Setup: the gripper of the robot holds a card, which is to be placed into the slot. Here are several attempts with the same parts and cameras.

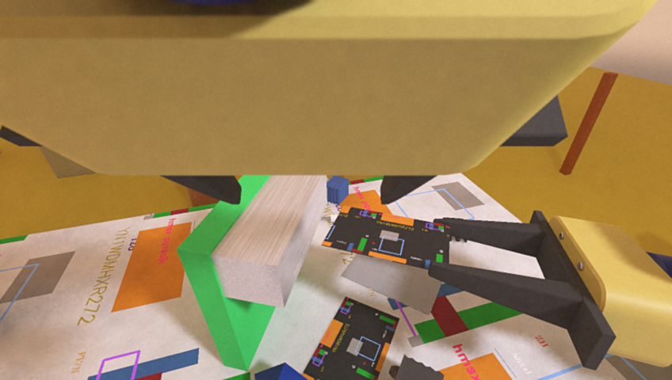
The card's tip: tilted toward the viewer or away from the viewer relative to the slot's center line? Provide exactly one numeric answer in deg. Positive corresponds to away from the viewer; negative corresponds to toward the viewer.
+4
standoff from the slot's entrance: 13.9 mm

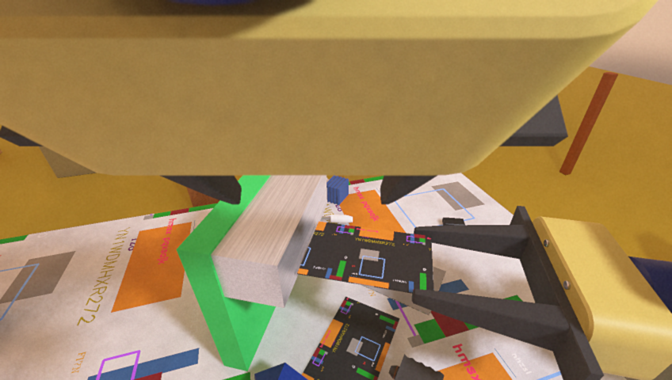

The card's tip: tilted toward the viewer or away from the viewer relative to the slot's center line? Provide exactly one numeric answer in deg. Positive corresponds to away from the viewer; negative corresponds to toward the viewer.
0
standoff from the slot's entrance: 1.5 mm

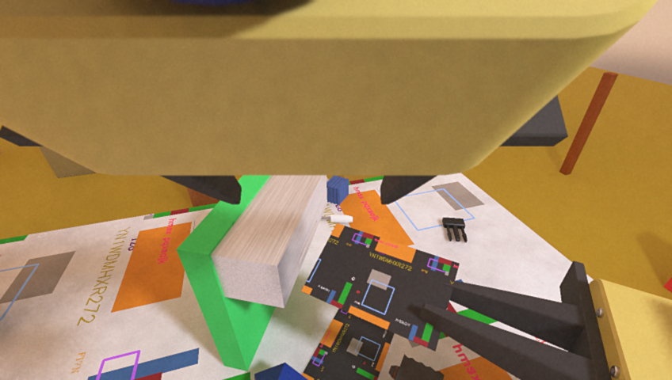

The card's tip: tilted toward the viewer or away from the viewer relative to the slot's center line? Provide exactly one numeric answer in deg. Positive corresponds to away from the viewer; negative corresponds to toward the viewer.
+11
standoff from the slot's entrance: 12.2 mm

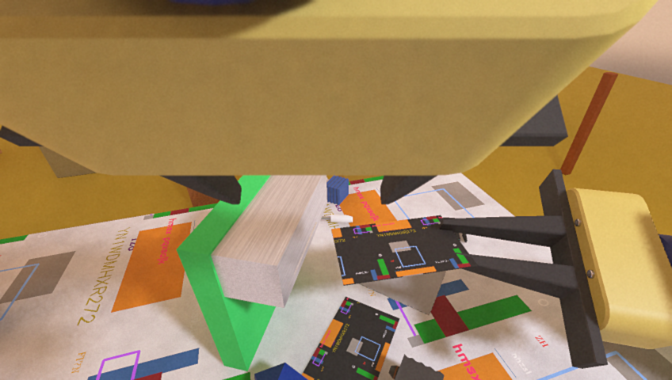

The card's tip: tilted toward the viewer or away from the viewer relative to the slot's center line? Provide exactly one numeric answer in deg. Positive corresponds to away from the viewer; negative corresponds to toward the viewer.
-14
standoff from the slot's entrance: 23.9 mm

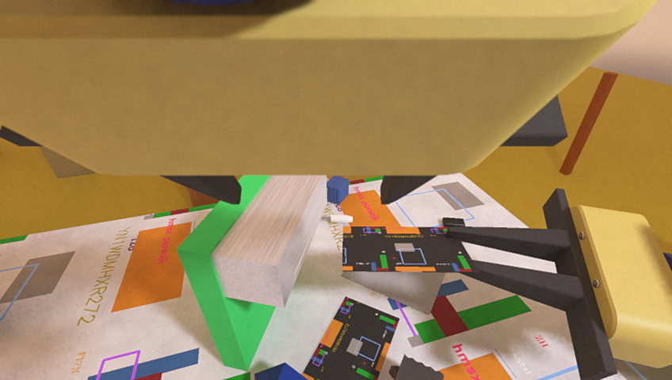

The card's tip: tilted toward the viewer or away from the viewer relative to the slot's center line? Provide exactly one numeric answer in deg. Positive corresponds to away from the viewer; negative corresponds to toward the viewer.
-8
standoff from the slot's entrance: 25.5 mm

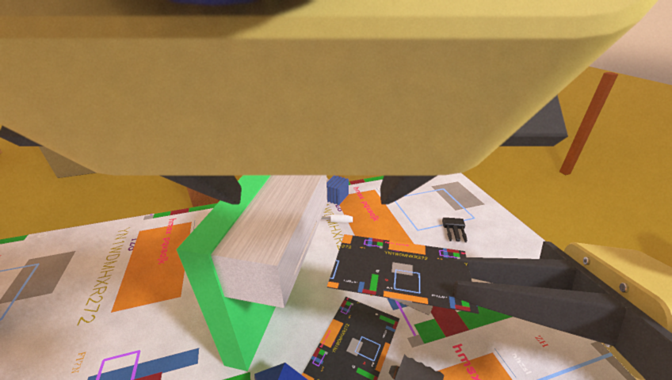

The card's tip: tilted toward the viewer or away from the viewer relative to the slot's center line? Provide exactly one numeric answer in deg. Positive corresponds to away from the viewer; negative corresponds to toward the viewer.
0
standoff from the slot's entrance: 24.0 mm

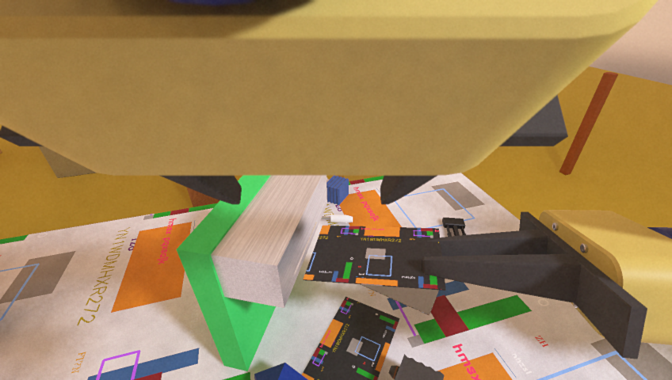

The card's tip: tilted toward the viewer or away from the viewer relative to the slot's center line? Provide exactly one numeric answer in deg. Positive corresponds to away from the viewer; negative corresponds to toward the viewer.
+4
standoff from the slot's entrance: 6.3 mm

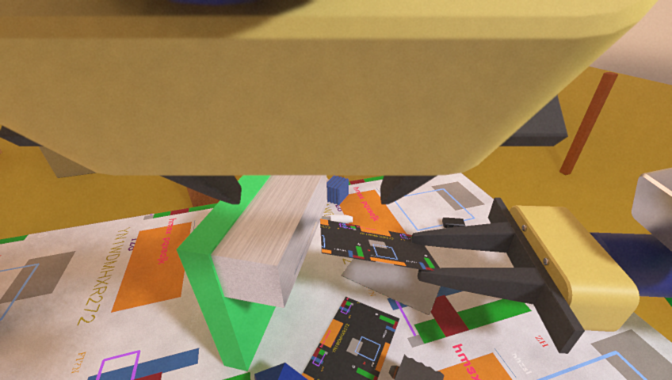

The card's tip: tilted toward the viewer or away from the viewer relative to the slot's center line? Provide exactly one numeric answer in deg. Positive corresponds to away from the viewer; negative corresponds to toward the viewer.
-19
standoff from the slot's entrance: 7.6 mm
